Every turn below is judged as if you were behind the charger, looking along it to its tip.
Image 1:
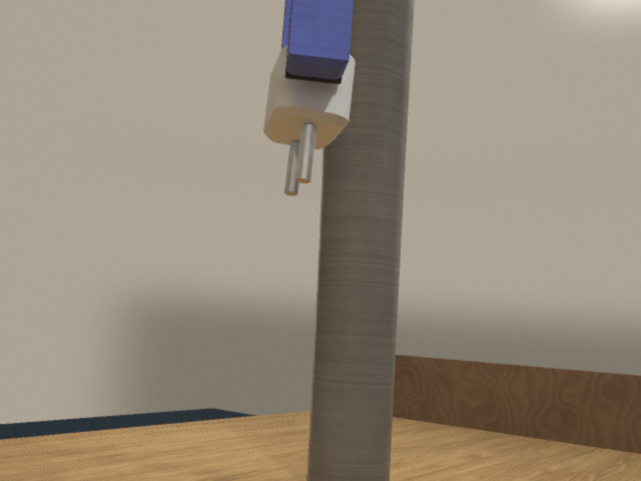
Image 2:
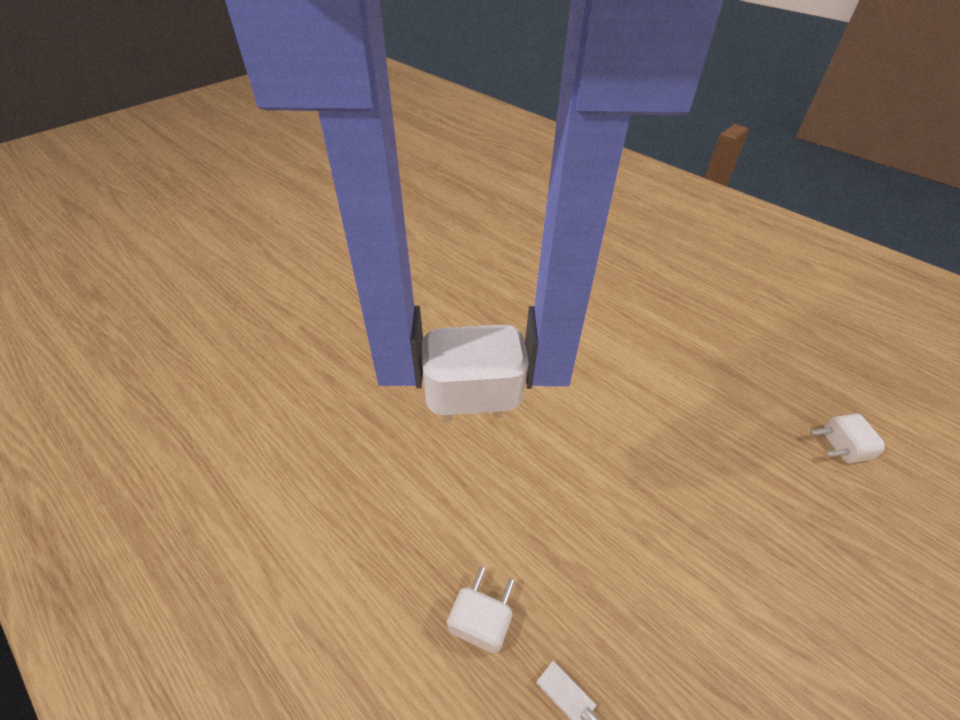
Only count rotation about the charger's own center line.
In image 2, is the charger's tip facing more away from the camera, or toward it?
Away
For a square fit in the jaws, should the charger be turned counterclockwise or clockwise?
Clockwise
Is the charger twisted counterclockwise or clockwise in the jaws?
Counterclockwise
